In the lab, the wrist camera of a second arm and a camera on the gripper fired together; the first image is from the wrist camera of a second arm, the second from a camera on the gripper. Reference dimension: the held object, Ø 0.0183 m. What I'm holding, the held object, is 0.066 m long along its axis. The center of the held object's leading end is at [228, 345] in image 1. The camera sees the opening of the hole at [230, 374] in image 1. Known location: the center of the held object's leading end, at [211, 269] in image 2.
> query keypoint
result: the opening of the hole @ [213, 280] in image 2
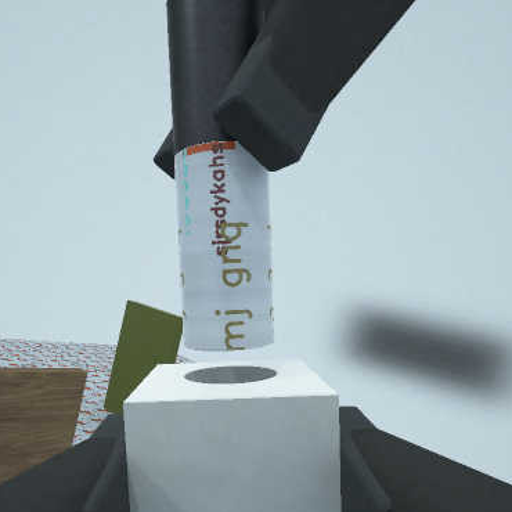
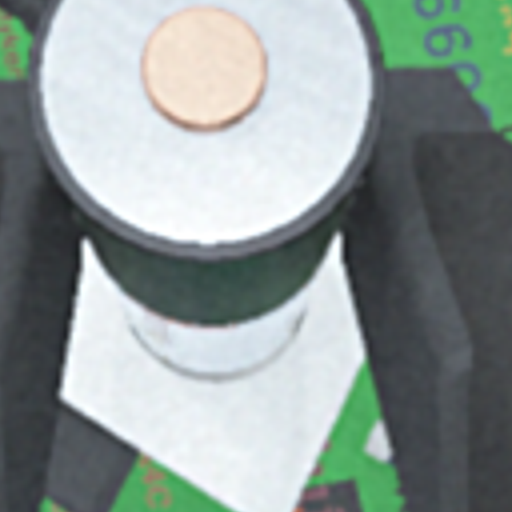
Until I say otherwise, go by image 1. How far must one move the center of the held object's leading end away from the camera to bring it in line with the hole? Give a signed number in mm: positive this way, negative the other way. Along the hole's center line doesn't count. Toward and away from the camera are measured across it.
0.2
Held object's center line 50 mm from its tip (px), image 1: [218, 86]
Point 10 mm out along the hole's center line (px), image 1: [228, 325]
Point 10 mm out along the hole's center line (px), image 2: [213, 264]
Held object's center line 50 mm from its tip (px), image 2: [206, 144]
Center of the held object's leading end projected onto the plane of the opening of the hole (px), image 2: [211, 279]
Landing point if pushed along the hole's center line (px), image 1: [230, 374]

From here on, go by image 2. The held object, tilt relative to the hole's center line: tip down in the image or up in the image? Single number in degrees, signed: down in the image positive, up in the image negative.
0
